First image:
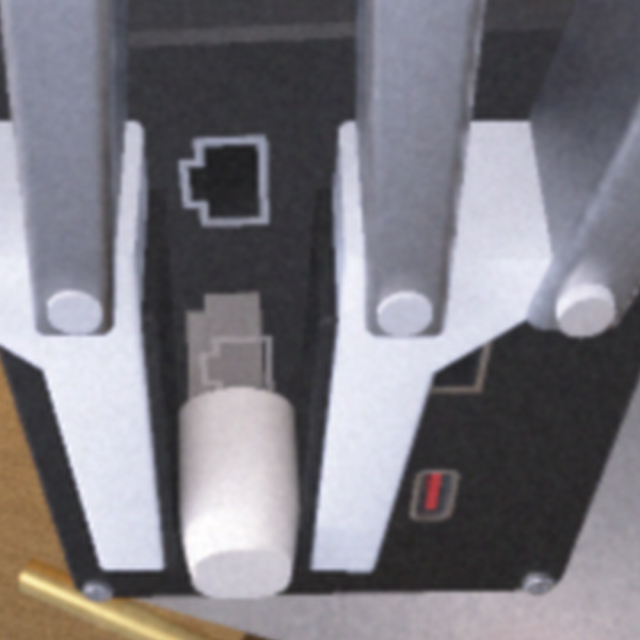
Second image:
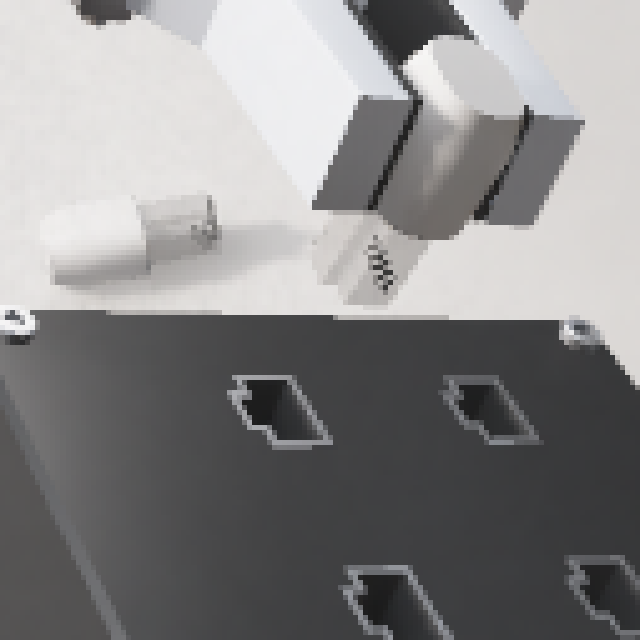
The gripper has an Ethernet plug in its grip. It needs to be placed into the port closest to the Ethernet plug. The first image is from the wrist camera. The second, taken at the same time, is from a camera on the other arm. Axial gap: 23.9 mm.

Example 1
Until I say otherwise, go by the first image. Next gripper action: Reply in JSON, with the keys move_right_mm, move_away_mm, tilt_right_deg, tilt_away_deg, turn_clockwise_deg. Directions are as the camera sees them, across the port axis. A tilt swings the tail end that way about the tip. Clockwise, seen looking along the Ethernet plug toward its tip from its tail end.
{"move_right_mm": -0.1, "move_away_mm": -1.0, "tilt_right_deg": -3, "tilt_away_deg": -8, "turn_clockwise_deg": -3}
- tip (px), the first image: (231, 321)
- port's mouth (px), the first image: (232, 182)
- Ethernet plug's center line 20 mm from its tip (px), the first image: (237, 462)
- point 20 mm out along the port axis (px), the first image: (231, 292)
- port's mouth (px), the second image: (282, 410)
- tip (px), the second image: (350, 274)
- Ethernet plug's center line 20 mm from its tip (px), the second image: (421, 163)
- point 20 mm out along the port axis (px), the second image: (336, 293)
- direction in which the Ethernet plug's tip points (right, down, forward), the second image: [-0.44, 0.71, 0.56]
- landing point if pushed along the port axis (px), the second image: (286, 415)
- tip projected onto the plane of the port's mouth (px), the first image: (233, 188)
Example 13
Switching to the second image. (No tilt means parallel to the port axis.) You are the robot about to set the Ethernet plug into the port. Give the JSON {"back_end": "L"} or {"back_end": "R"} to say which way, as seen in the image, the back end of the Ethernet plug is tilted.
{"back_end": "R"}
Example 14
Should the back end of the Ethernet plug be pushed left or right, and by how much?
Left, 7°
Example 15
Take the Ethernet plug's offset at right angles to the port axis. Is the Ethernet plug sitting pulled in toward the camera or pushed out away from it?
Pulled in toward the camera, 1 mm.
